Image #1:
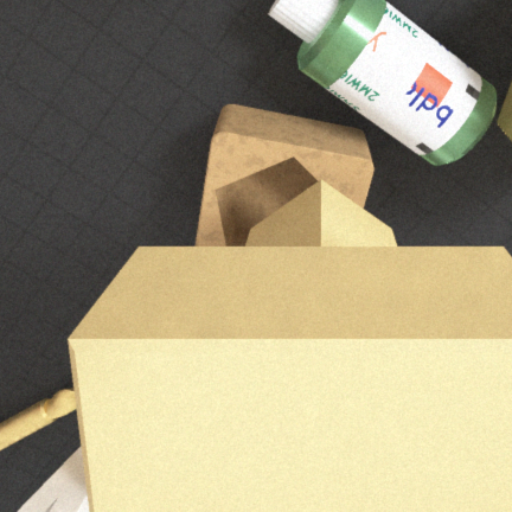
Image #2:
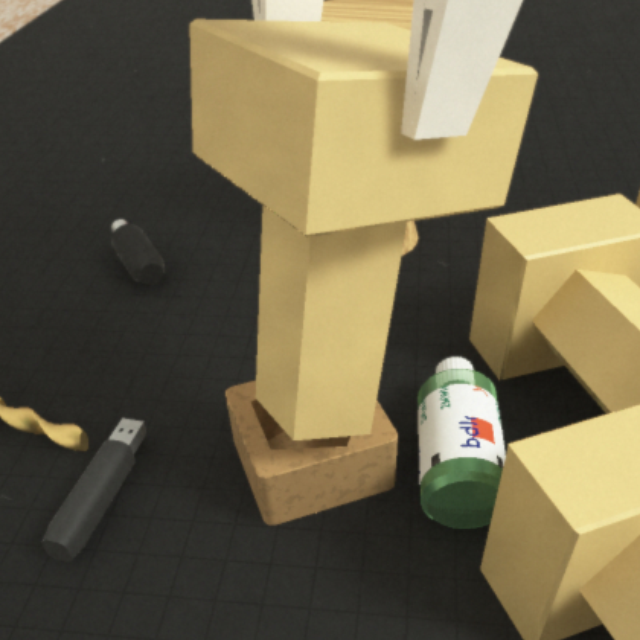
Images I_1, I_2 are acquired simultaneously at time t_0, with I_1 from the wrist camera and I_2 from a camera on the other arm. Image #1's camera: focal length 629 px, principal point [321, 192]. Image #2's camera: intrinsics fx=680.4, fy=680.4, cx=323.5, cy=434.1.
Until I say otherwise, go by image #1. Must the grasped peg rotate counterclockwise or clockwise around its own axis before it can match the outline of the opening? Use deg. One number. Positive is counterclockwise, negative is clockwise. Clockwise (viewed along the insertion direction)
-12

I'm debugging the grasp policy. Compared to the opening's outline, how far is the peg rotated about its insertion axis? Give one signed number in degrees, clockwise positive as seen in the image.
-12°

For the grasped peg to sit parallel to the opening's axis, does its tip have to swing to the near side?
yes

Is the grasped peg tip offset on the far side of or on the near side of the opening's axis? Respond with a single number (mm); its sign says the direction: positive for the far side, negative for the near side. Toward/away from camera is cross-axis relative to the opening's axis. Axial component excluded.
2

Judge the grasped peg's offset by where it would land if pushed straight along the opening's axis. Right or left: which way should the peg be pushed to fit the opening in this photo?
It should be pushed to the left.

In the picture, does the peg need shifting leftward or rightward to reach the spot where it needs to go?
It needs shifting leftward.

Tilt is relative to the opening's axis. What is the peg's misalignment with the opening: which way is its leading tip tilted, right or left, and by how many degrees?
Right, 2 degrees

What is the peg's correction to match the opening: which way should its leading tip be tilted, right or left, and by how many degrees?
Left, 2 degrees
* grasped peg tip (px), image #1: [321, 250]
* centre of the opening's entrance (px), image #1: [279, 221]
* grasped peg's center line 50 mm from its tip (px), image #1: [321, 352]
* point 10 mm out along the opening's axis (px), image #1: [278, 239]
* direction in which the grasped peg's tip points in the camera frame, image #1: [0.00, -0.28, 0.96]
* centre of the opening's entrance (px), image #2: [308, 412]
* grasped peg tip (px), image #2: [319, 405]
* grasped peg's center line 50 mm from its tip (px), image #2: [337, 240]
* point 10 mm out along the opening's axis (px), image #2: [306, 388]
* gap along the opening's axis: 12 mm
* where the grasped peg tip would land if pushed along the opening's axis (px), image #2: [321, 434]
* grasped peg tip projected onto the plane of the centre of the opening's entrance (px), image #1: [319, 226]

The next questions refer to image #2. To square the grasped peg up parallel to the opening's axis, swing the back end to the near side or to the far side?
near side

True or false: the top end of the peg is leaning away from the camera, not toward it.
True

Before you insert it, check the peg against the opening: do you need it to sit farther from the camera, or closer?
Farther

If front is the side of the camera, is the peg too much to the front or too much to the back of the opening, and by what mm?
Too much to the front, 10 mm.
